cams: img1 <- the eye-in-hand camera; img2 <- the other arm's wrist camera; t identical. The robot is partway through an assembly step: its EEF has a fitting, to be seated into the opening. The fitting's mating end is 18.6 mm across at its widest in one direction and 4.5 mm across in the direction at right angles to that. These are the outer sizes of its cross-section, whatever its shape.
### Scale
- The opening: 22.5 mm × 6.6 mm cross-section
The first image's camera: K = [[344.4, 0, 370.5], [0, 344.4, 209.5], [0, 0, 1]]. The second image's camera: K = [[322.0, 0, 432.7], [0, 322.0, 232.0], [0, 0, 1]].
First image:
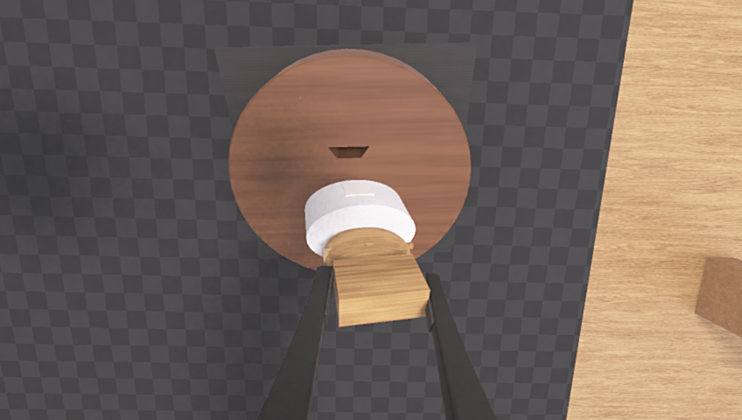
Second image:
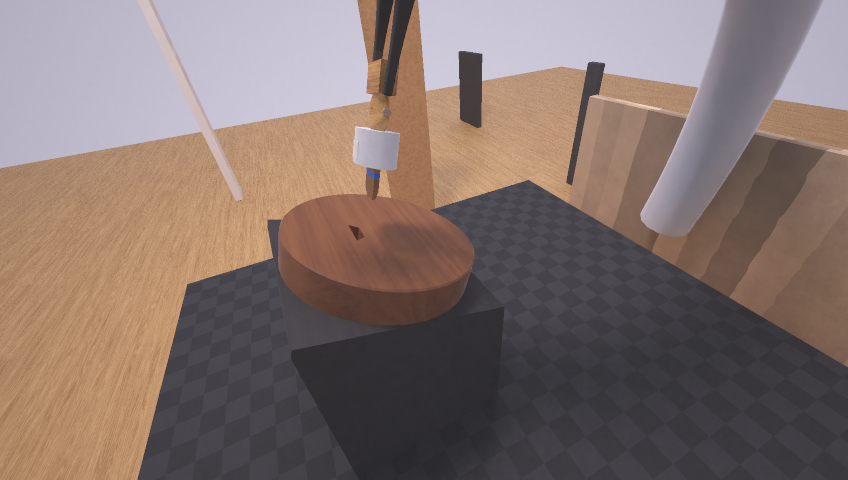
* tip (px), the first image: (347, 185)
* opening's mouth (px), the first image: (348, 152)
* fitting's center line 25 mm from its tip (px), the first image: (355, 210)
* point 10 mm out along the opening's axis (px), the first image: (348, 159)
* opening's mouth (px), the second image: (357, 232)
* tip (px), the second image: (371, 197)
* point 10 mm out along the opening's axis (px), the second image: (358, 219)
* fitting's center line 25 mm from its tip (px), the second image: (374, 159)
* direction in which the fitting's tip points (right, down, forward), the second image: [-0.14, 0.94, 0.31]
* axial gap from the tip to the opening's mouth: 0.0261 m
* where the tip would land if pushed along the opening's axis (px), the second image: (366, 232)
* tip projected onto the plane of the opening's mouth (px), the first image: (349, 163)

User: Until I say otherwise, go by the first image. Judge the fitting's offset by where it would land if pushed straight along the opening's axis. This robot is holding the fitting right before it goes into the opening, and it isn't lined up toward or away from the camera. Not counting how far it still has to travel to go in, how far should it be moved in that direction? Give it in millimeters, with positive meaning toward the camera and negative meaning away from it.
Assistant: +6.5 mm

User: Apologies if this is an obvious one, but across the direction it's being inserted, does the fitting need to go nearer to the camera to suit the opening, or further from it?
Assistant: nearer

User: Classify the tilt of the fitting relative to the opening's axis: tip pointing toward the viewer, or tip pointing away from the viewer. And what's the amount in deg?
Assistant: away, 1°

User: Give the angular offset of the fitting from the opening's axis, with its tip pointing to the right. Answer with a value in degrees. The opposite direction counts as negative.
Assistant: -9

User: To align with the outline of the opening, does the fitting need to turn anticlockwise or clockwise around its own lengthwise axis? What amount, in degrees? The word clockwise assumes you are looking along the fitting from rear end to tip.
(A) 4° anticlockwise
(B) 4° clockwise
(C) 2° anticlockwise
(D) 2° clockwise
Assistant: A

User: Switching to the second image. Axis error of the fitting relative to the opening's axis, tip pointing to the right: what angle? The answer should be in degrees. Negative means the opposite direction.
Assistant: 4

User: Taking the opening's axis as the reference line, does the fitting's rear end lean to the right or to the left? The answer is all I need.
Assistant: left
